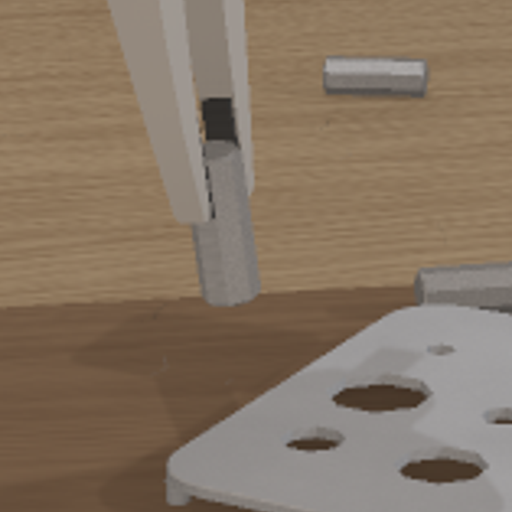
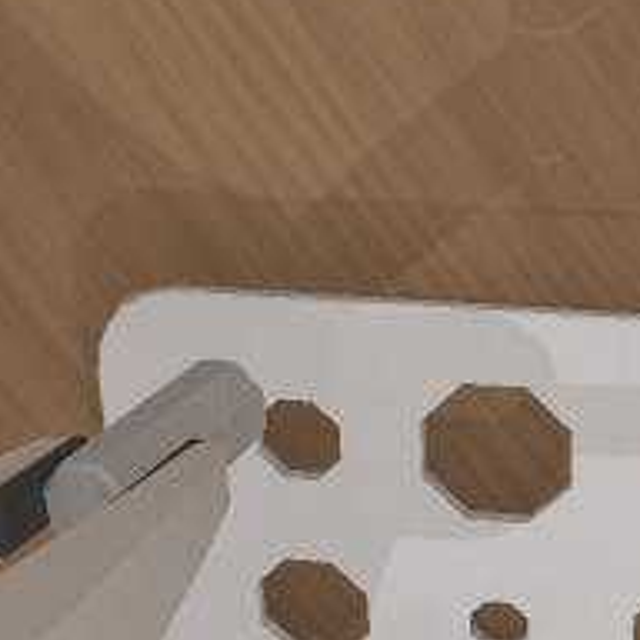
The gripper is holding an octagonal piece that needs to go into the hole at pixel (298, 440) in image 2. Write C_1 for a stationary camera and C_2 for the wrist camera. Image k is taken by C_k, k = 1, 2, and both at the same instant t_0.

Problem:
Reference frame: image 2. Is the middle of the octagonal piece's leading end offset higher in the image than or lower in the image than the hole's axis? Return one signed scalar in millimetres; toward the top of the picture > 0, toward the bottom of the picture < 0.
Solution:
+18.9

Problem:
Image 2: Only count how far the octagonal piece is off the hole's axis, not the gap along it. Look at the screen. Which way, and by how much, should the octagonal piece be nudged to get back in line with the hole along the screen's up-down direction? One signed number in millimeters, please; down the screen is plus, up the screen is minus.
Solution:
+18.9 mm

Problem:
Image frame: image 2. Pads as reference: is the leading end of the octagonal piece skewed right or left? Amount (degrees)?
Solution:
right, 7.7°

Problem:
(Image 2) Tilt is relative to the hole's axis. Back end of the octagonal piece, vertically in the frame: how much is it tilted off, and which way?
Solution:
2.9°, up

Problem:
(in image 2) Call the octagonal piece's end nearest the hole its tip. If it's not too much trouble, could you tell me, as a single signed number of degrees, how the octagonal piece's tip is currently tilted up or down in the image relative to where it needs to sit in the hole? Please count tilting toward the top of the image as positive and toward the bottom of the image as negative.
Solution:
-2.9°

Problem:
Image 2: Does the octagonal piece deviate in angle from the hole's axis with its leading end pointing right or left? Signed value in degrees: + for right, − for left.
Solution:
+7.7
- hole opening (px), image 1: (312, 438)
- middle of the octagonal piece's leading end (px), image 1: (231, 295)
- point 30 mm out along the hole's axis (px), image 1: (310, 302)
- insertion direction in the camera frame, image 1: [0.02, 0.95, 0.33]
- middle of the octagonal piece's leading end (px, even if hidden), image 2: (226, 402)
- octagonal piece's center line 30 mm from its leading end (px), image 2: (100, 506)
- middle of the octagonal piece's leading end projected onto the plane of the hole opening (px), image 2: (292, 319)
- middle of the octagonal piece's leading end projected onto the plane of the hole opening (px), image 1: (235, 422)

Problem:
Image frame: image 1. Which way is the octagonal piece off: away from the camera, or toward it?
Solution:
away

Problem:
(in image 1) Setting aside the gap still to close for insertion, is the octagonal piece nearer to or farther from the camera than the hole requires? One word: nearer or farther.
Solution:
farther
